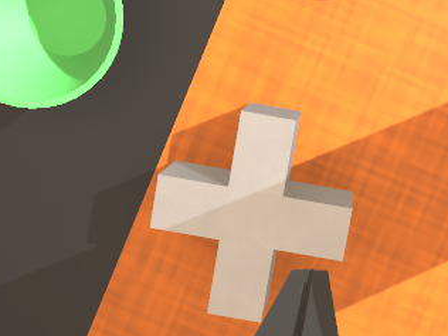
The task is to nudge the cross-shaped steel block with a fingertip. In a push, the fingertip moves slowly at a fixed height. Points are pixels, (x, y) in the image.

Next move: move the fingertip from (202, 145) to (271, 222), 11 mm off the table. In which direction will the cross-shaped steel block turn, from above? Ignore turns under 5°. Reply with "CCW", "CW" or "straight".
straight
